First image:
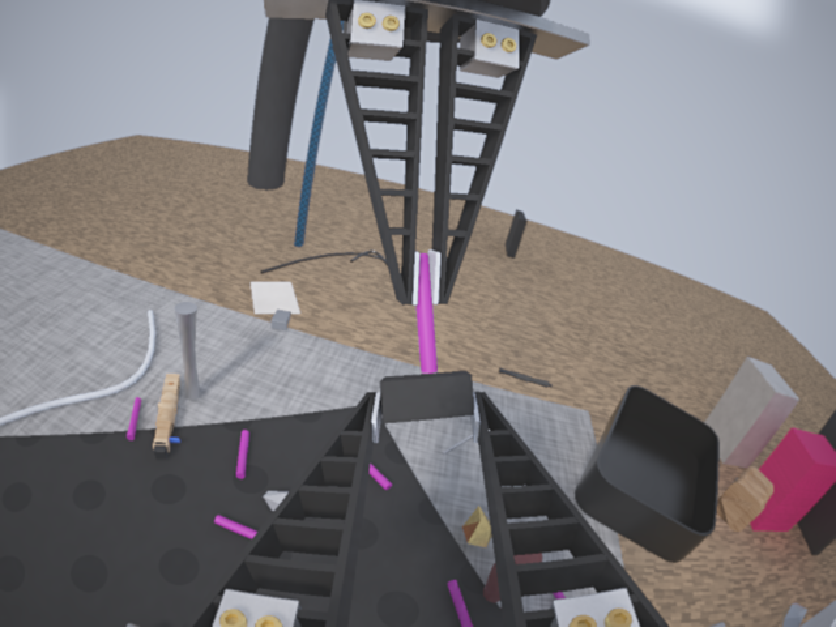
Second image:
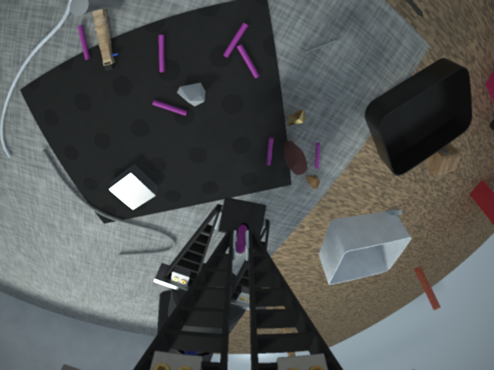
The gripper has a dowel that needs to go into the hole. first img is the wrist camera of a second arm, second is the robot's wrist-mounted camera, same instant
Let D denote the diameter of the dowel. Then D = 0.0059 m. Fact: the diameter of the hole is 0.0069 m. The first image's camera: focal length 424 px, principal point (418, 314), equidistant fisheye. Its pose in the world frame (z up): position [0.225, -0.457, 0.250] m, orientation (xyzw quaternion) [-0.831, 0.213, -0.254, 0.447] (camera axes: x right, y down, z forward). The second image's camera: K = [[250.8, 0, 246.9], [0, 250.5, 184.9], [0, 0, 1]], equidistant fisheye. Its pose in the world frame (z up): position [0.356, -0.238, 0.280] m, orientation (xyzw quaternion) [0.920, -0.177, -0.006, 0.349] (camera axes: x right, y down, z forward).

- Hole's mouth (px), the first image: (431, 373)
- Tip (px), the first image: (429, 371)
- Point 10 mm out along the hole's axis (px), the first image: (428, 345)
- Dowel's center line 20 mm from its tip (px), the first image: (425, 315)
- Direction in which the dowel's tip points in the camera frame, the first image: [0.08, 1.00, -0.02]
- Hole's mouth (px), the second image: (244, 227)
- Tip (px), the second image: (242, 228)
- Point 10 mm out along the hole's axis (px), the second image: (244, 229)
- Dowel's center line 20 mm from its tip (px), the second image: (241, 237)
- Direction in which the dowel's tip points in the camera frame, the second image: [0.02, -0.11, 0.99]
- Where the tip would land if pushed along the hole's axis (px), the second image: (242, 228)
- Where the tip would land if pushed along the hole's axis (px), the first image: (429, 373)
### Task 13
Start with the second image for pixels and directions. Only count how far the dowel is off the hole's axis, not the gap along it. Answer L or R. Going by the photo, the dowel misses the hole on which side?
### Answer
L
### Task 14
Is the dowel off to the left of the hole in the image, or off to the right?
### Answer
It's off to the left.
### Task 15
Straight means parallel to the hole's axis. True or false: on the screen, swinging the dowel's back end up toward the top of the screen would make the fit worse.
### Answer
False
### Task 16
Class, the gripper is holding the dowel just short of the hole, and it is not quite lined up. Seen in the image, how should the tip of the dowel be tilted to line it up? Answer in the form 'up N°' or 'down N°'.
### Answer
down 7.1°
